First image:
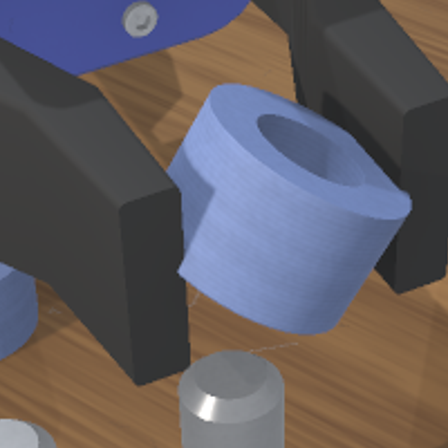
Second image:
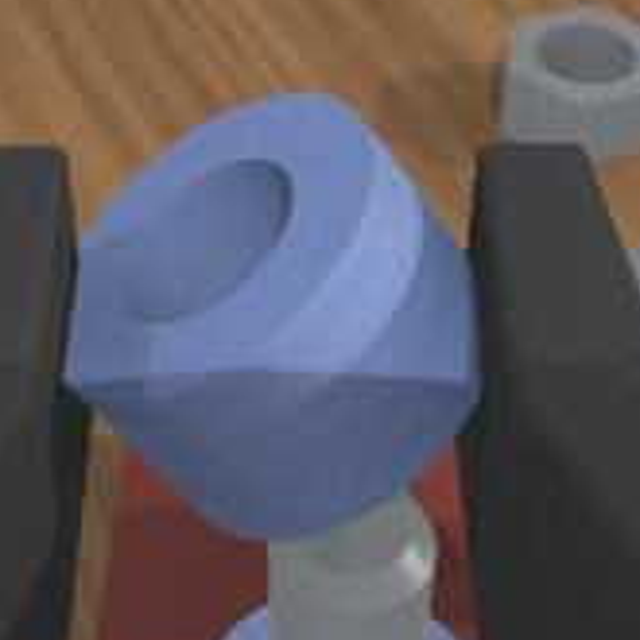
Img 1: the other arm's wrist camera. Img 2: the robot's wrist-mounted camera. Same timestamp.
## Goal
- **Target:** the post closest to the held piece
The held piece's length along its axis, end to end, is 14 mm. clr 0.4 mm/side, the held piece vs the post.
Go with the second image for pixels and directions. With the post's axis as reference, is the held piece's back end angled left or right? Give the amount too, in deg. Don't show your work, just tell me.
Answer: 33° left
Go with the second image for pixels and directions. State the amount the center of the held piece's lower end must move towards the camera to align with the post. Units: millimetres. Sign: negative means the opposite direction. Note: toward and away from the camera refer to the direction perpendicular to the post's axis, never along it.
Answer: 0.0
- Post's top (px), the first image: (230,374)
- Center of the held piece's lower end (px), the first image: (241,266)
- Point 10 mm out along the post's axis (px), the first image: (227,304)
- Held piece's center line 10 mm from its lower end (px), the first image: (289,186)
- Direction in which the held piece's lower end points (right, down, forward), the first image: [-0.45, 0.73, 0.51]
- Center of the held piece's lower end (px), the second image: (334,383)
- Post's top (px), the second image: (352,526)
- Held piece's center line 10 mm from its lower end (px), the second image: (246,285)
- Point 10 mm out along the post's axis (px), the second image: (357,432)
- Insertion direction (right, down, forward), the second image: [0.03, 0.76, 0.65]
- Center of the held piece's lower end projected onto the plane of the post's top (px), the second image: (329,524)
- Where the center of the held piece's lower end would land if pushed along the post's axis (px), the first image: (244,370)
